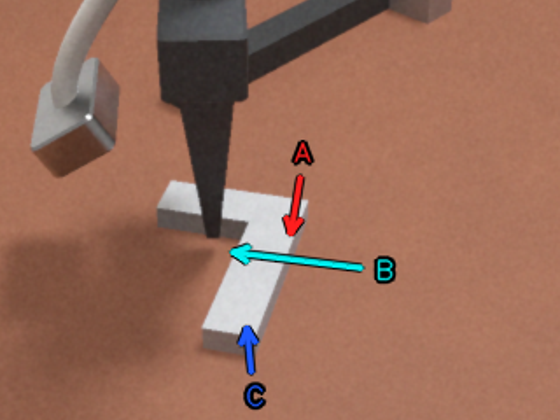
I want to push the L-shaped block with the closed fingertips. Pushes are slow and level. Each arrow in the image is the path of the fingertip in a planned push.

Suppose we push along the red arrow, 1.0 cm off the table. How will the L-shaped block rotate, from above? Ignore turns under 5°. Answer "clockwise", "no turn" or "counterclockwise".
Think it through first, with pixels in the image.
The push goes from (300, 177) to (291, 232).
In the image, it goes mostly down.
The center of mass is at (242, 250).
The push's line passes right of the center of mass.
Pushing down, right of the center of mass, turns it clockwise.
Answer: clockwise
